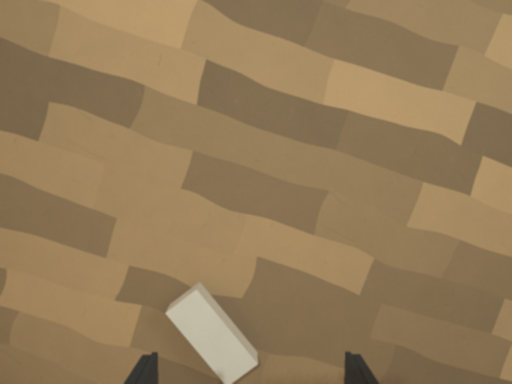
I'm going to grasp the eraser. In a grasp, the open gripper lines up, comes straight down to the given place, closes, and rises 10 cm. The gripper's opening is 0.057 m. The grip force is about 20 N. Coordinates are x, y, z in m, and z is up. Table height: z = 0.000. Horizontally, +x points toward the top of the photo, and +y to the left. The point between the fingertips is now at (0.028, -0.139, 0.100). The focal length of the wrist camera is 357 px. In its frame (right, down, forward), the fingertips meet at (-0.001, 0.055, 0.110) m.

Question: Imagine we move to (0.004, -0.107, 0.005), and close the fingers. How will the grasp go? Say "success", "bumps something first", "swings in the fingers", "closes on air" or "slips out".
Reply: success
